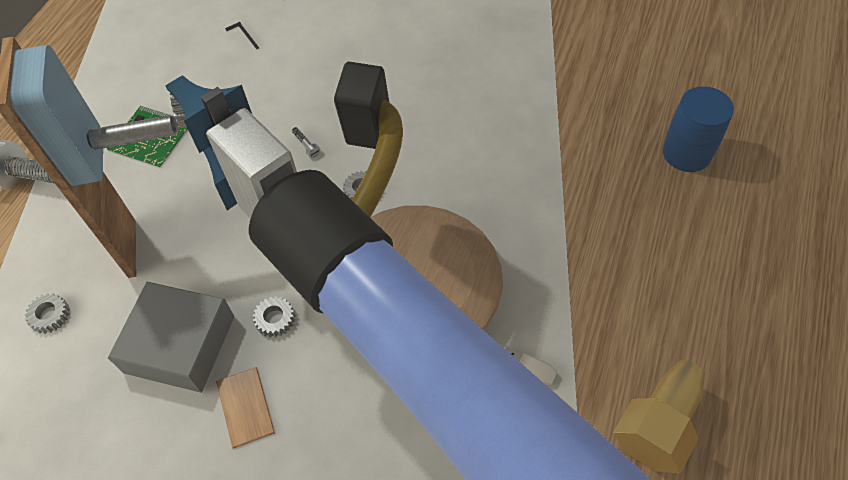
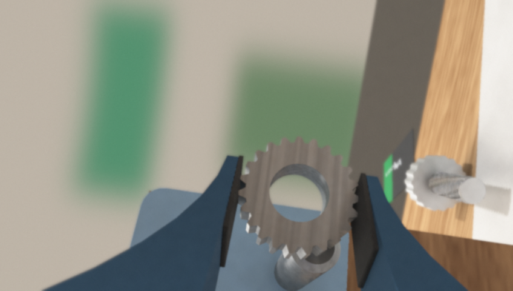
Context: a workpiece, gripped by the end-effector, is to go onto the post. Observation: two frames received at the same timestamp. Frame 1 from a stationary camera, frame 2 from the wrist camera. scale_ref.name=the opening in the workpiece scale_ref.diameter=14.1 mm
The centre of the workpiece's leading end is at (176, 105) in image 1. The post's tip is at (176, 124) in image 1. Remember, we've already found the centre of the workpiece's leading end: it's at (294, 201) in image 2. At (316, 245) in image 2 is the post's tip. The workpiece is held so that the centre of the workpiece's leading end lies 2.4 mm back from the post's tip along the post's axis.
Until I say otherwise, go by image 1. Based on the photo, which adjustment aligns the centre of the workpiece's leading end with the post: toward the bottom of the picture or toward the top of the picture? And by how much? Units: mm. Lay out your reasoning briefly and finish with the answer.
Leading end at (176, 105), post at (176, 124)
Gap along the axis ≈ 2.4 mm
Pushed straight on, it lands at (172, 105)
Its miss has a component of 19.2 px toward the top of the picture
Scale that way ≈ 1.66 px/mm
Offset = 19.2 / 1.66 = 11.6 mm
Final answer: down, 11.6 mm
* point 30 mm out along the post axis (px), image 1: (224, 116)
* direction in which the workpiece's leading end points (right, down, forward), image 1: [-0.98, 0.17, -0.08]
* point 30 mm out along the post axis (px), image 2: (345, 213)
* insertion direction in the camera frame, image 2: [-0.04, 0.41, 0.91]
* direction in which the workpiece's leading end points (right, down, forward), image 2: [-0.05, 0.39, 0.92]
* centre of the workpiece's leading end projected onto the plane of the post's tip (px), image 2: (293, 204)
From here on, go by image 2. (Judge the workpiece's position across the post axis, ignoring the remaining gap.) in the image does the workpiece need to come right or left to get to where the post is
right
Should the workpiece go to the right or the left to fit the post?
It should go to the right.
